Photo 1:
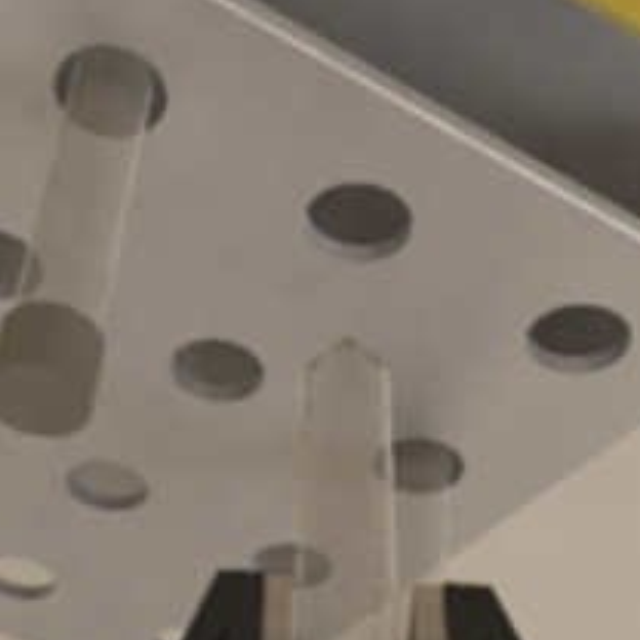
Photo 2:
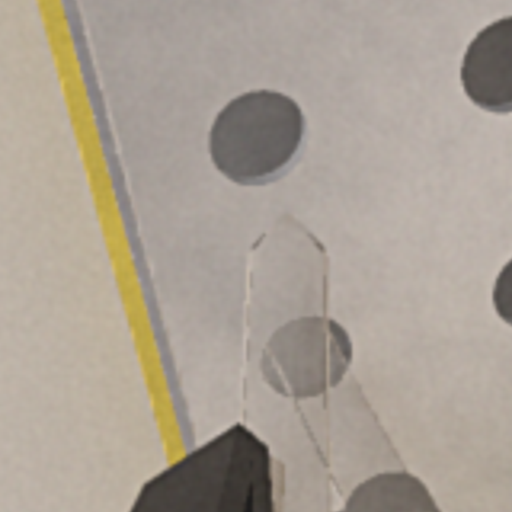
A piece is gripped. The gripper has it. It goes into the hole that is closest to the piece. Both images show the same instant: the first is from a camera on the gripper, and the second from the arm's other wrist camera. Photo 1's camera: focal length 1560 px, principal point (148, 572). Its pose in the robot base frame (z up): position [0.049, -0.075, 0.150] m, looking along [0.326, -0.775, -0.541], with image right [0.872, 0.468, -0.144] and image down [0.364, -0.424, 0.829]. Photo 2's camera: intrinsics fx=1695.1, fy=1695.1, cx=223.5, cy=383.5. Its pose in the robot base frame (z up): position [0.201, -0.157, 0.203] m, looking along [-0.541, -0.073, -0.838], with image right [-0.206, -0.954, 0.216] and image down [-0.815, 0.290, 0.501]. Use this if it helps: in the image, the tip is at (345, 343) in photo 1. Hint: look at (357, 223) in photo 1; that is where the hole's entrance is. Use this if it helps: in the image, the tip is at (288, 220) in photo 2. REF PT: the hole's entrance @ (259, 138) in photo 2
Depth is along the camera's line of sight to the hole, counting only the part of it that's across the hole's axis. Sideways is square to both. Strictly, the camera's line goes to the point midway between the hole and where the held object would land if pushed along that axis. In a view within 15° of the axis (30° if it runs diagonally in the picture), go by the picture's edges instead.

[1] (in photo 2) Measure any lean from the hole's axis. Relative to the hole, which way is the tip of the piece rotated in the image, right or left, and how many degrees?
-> Right, 17 degrees

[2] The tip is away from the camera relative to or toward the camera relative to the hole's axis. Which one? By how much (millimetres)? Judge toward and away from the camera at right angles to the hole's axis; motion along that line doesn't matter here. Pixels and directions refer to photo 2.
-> 0.5 mm away
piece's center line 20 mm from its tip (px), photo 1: (346, 453)
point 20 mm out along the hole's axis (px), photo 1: (344, 356)
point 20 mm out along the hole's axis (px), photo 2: (301, 207)
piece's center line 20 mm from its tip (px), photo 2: (286, 331)
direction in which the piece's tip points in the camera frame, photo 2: [0.04, -0.64, 0.77]
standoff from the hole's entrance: 20.1 mm
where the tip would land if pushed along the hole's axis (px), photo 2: (247, 150)
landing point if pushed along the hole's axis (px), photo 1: (359, 210)
